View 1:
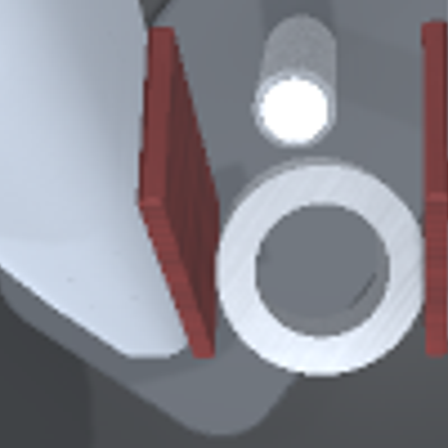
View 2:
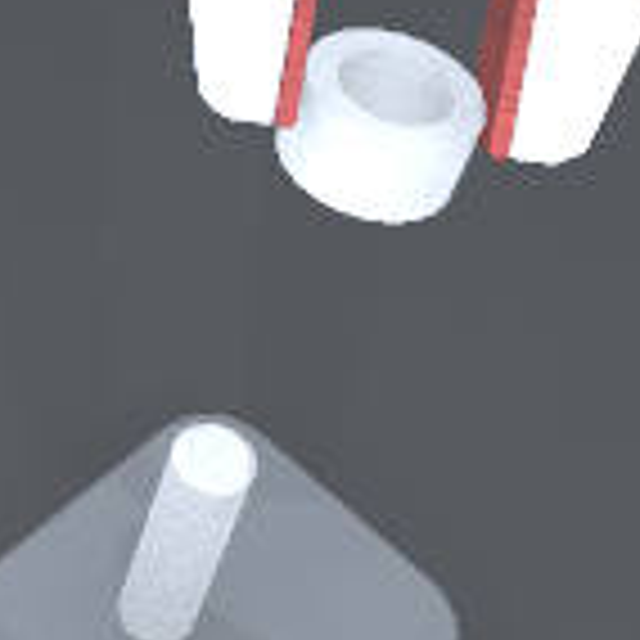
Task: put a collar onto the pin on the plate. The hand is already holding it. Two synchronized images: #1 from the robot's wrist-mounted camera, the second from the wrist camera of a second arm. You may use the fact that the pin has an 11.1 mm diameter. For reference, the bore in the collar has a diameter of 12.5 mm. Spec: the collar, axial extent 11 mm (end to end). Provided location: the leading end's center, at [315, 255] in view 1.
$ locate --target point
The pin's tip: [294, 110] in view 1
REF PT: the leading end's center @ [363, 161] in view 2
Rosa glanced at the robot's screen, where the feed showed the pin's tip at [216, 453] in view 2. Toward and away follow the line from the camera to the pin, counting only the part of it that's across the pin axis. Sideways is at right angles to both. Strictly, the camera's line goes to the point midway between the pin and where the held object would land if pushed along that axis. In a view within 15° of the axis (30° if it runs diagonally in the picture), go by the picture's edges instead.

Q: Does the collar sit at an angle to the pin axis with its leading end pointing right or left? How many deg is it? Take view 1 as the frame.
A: 4 degrees left
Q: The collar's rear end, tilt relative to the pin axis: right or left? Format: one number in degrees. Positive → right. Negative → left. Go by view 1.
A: +4
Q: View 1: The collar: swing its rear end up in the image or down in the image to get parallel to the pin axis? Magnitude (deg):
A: 10 degrees down
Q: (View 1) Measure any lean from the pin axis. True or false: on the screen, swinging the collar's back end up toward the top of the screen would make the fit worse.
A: True
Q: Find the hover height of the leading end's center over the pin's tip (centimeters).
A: 6.4
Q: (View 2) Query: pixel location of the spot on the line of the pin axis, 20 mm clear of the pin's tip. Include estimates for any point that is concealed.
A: [247, 371]
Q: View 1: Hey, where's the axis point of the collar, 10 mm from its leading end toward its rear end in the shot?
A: [321, 269]
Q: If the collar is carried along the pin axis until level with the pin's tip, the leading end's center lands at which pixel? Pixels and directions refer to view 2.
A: [242, 462]
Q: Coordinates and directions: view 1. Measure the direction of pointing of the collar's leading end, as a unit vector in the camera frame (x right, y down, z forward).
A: [-0.10, -0.25, 0.96]
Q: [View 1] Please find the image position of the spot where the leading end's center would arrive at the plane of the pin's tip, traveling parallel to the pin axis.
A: [321, 113]
